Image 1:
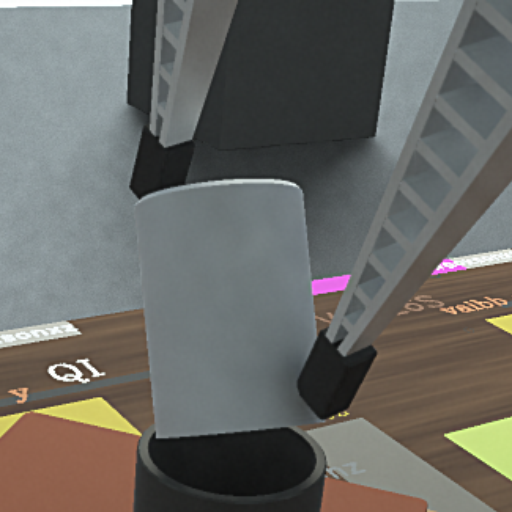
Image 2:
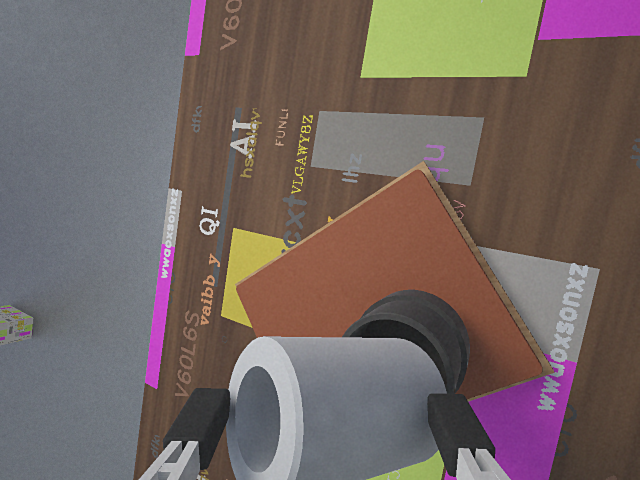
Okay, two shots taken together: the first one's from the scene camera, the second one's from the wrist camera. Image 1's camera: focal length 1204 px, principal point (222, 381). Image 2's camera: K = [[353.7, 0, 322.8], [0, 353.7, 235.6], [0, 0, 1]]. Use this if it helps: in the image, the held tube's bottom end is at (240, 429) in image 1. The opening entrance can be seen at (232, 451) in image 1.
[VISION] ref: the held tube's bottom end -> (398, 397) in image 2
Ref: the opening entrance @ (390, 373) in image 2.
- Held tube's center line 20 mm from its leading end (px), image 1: (231, 331)
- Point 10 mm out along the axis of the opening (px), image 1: (236, 409)
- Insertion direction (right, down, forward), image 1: [-0.08, 0.89, 0.44]
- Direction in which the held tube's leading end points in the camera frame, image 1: [0.10, 1.00, -0.02]
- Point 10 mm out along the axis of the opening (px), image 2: (381, 385)
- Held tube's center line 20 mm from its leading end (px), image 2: (349, 403)
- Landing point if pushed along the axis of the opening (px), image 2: (405, 386)
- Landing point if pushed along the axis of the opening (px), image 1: (237, 465)
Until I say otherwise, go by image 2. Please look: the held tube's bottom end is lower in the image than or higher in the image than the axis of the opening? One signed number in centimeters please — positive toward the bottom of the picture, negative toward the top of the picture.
0.33
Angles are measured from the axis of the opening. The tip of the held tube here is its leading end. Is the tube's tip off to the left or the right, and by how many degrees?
The right, 27°
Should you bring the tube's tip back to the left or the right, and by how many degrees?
The left, 27°
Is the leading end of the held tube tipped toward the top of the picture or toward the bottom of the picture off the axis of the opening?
Down
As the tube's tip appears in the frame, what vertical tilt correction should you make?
Tip tilted up
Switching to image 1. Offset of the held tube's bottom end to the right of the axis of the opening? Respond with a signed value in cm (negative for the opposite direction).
0.13
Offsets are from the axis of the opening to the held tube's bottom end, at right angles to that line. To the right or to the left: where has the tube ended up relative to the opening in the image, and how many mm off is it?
To the right, 1.3 mm
